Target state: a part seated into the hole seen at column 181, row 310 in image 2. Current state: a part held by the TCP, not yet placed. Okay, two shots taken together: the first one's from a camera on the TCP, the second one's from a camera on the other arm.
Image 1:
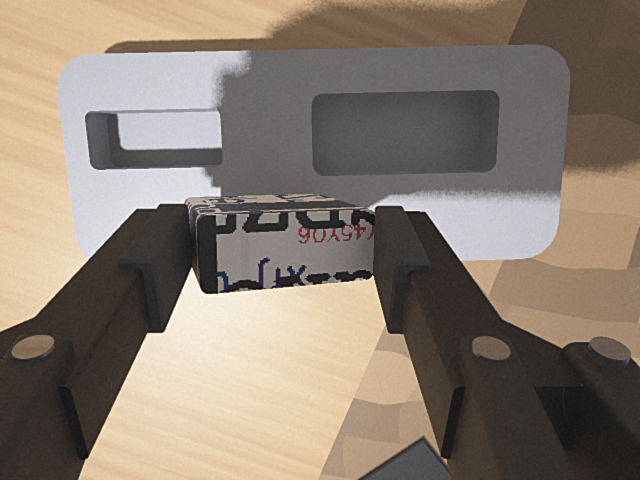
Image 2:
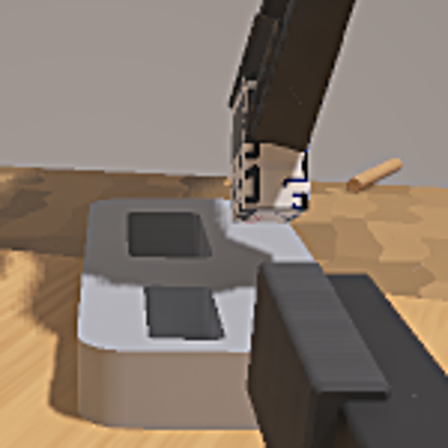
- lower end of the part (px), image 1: (257, 224)
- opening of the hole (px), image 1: (154, 139)
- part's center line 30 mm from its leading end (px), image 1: (288, 247)
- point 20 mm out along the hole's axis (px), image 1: (129, 139)
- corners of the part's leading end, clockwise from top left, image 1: (183, 197), (323, 193), (322, 249), (186, 258)
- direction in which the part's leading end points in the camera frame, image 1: [-0.33, -0.19, 0.92]
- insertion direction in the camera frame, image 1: [-0.01, -0.20, 0.98]
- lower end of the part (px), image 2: (267, 216)
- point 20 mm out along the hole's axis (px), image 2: (184, 228)
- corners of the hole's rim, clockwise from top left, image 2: (143, 285), (210, 286), (226, 340), (148, 339)
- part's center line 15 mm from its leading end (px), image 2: (268, 158)
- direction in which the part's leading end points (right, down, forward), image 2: [-0.01, 1.00, 0.01]
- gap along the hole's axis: 15.7 mm
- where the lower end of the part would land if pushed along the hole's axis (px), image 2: (264, 274)
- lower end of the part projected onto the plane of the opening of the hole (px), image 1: (262, 215)
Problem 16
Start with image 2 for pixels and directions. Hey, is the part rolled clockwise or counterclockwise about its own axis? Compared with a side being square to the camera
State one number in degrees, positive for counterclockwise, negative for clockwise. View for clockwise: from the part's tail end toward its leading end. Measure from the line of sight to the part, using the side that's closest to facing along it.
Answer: 7
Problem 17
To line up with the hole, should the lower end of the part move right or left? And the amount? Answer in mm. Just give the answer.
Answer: left, 20.0 mm
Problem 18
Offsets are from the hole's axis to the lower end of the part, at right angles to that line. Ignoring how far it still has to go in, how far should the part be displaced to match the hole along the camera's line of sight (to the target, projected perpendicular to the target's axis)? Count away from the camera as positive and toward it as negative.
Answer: -33.7 mm
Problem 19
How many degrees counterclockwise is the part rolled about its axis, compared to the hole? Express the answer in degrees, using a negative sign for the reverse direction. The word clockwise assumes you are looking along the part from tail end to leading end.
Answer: -2
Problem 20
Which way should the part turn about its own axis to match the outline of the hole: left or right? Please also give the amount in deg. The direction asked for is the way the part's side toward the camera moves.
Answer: right, 2 degrees
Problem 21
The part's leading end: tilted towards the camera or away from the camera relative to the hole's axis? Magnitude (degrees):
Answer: towards, 19 degrees
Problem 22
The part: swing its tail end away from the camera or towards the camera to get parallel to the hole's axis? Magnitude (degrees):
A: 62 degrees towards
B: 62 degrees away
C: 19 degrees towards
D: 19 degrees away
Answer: C
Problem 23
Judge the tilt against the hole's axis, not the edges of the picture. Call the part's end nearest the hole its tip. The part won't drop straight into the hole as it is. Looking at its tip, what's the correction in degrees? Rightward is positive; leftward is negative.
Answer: -2°
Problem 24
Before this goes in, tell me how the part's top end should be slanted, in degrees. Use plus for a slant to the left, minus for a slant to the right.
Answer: -2°
